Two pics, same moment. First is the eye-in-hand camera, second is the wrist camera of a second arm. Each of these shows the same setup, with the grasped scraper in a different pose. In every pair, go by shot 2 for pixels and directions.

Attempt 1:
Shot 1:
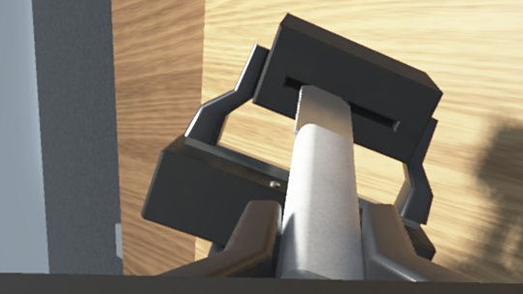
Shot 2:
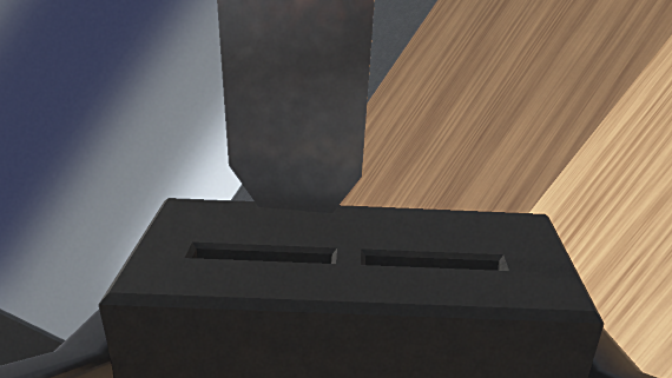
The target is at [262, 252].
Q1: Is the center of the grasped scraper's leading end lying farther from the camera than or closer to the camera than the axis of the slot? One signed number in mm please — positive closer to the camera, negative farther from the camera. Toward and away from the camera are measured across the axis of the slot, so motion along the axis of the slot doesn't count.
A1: -3

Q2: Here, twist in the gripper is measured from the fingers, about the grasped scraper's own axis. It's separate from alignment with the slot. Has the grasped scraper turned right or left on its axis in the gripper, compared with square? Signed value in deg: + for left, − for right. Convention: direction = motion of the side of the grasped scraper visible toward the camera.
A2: +22

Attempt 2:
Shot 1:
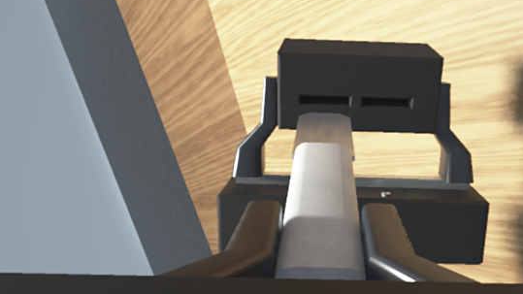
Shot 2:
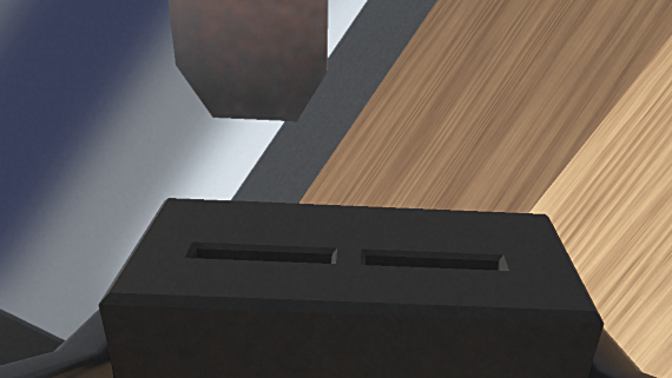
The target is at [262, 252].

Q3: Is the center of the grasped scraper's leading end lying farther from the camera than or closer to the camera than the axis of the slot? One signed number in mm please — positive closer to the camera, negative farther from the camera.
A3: 0

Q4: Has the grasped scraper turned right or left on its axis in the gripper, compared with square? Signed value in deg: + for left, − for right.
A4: 0

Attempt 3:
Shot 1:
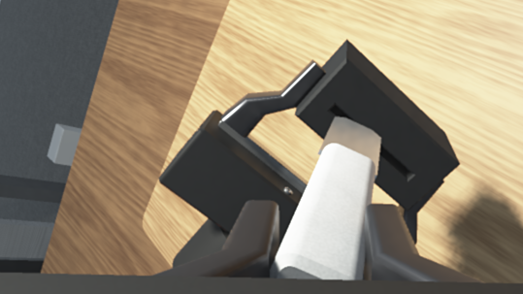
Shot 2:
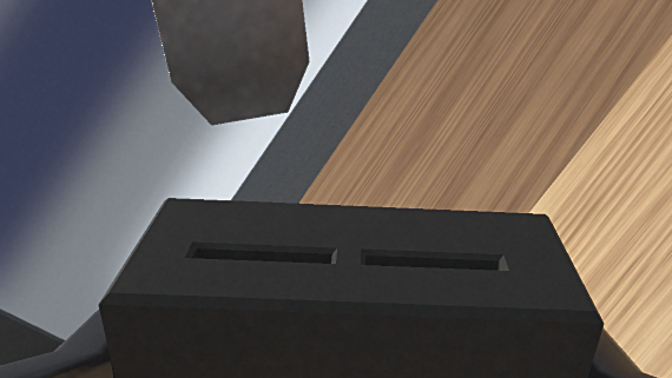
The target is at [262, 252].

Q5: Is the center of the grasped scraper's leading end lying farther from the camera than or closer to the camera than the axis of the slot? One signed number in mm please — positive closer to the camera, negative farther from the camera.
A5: -8

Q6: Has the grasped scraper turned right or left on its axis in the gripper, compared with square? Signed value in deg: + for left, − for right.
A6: +22

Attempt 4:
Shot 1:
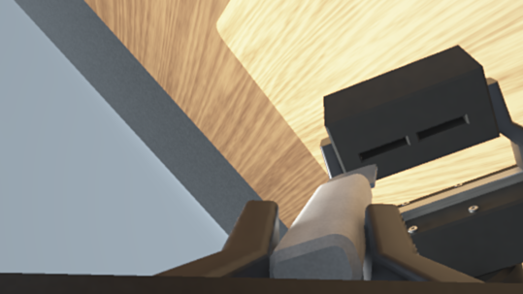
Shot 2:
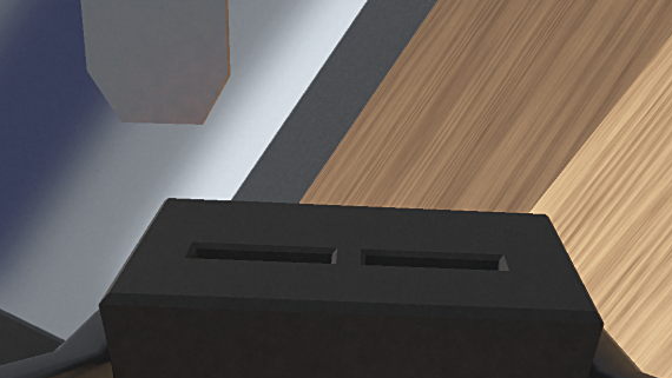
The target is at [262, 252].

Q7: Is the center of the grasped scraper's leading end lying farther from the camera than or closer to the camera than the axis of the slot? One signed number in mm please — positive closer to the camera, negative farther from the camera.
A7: -8

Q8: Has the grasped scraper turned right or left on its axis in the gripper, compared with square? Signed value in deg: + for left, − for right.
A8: -21
